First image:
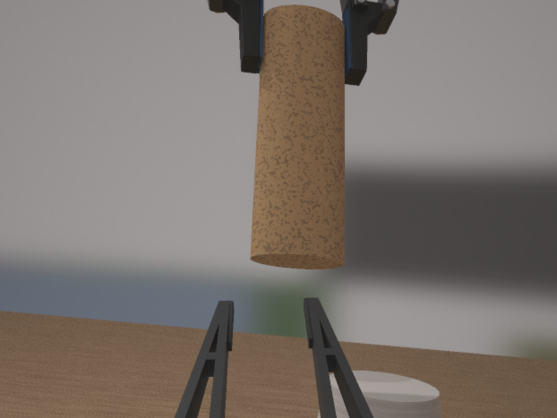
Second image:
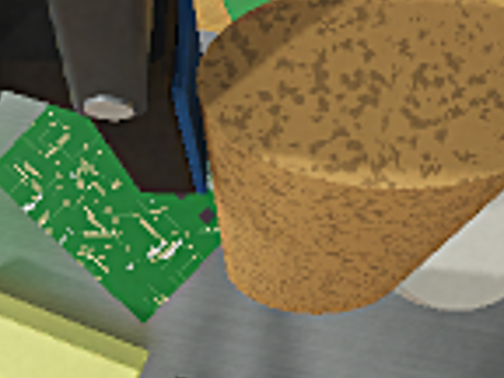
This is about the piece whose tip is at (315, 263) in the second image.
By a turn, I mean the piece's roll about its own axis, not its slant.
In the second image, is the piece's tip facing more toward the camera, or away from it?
Away
